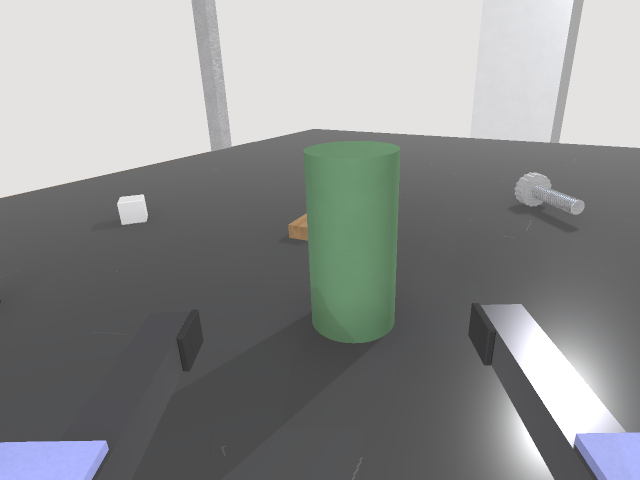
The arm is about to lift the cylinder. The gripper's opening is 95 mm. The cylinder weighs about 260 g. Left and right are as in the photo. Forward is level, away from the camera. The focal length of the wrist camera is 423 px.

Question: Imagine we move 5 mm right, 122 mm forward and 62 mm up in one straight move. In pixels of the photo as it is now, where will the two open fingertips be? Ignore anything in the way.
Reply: (250, 111) and (418, 104)

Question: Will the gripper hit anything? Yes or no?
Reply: No
